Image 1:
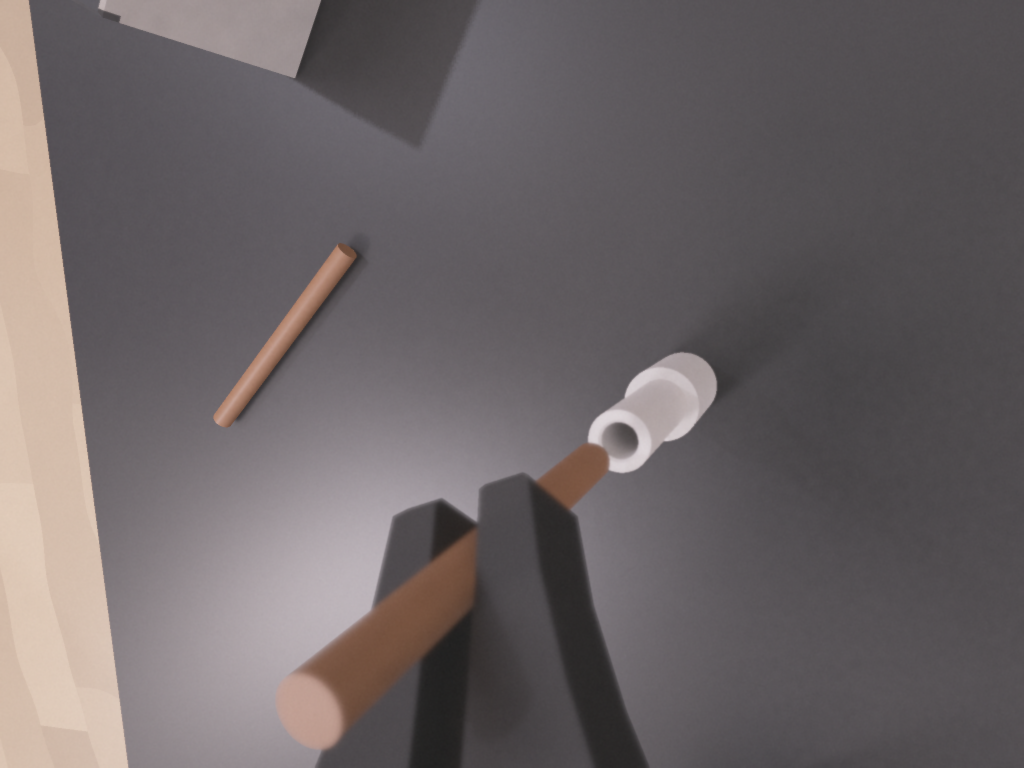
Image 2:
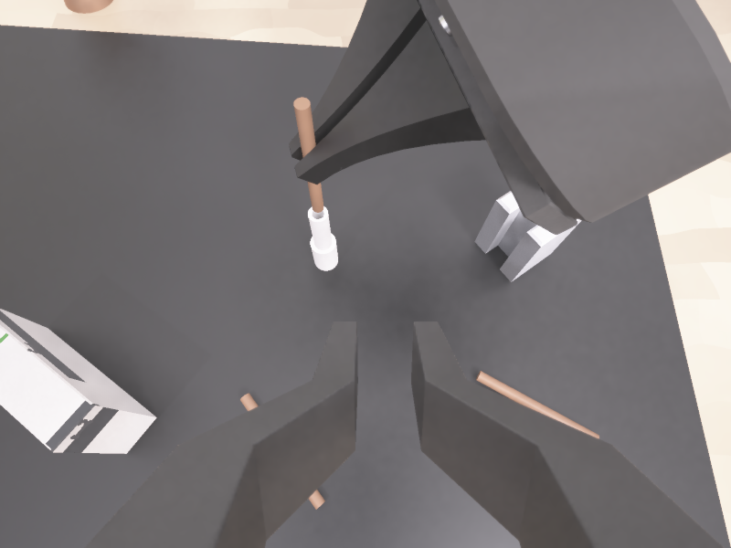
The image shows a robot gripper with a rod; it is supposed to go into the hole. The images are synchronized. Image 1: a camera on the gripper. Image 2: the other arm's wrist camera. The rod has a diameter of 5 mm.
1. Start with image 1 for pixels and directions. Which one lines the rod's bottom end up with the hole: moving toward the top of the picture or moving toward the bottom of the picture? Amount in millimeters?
Up, 1 mm
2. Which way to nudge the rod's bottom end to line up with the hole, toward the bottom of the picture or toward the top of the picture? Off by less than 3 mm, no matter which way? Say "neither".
neither
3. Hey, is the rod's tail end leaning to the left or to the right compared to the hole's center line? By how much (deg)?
0 deg
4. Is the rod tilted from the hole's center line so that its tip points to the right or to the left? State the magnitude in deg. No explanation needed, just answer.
0 deg
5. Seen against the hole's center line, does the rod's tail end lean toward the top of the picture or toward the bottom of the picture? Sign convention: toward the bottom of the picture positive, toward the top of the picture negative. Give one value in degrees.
1
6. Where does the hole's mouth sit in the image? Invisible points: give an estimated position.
(619, 441)
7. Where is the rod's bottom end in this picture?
(591, 460)
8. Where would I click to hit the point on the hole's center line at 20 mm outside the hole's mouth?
(574, 480)
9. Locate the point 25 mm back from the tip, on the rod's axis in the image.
(518, 525)
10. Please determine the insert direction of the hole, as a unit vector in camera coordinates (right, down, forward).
[0.39, -0.15, 0.91]
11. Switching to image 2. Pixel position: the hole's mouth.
(317, 213)
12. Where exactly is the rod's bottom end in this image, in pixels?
(318, 207)
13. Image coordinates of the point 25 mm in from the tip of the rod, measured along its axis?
(312, 172)
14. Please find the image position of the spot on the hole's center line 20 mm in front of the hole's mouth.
(313, 187)
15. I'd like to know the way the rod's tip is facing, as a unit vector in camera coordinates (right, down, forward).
[-0.03, 0.40, 0.91]
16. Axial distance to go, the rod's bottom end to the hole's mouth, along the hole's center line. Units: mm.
8 mm
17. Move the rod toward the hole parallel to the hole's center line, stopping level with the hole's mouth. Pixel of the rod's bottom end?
(319, 216)
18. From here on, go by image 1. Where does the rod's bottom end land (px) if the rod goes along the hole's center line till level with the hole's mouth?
(607, 447)
